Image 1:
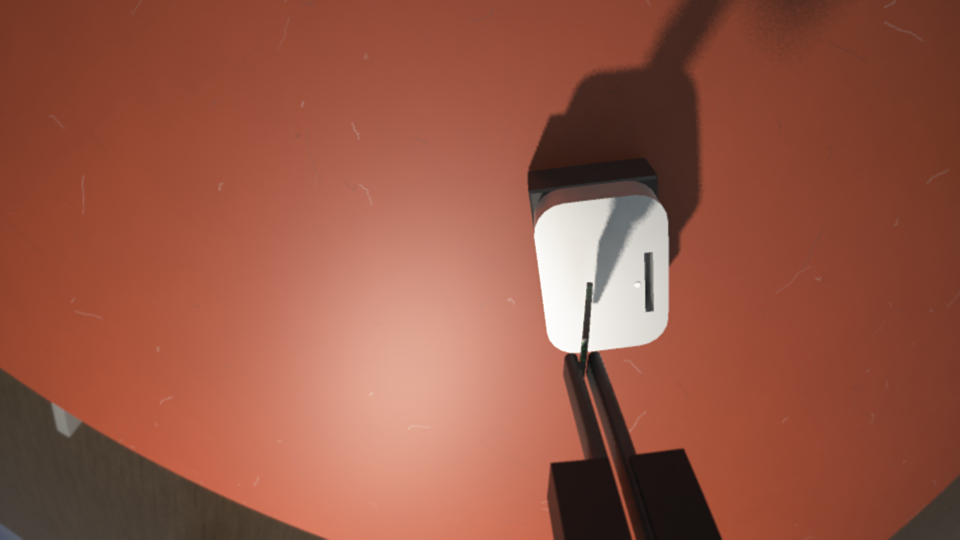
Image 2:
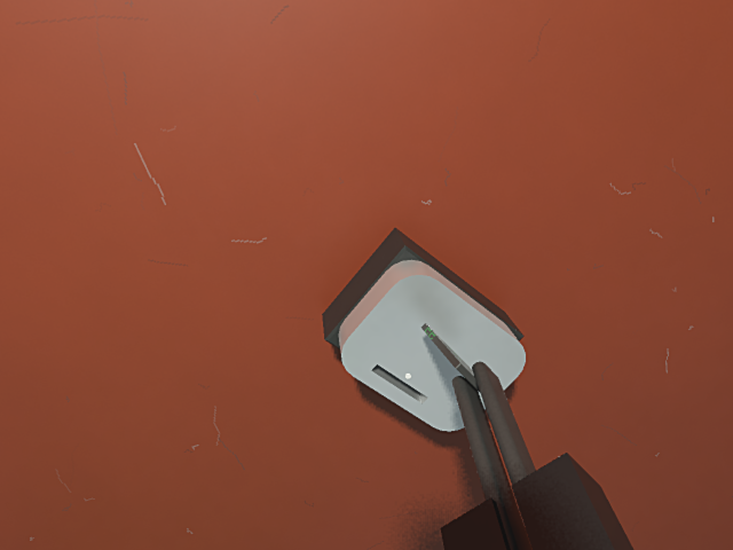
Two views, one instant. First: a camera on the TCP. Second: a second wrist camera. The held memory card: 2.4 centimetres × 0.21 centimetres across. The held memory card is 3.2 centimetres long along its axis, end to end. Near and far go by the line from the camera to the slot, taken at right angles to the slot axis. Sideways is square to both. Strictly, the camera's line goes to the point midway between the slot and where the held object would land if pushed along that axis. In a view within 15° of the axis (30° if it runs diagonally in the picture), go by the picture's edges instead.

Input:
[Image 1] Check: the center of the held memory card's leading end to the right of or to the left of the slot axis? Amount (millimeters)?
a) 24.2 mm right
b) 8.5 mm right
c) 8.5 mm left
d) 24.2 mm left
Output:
d

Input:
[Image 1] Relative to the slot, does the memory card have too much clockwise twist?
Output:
Yes.

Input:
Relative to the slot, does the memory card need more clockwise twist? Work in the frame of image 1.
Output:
No.

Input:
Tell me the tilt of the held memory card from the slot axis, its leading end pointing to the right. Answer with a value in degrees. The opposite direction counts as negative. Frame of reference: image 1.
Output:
+8

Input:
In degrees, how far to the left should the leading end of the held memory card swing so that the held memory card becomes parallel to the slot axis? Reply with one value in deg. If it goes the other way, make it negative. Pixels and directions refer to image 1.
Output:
+8
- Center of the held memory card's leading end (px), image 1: (587, 311)
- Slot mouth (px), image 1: (649, 283)
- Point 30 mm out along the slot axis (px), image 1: (667, 330)
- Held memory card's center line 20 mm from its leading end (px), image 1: (584, 346)
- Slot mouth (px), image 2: (400, 384)
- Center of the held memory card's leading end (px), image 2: (445, 347)
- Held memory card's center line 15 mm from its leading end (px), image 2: (461, 366)
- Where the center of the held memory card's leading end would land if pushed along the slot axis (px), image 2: (438, 333)
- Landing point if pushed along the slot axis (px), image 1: (584, 296)

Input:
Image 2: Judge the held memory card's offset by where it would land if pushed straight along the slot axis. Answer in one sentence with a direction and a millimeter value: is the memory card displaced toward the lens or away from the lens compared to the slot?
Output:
It is displaced 14.3 mm toward the lens.
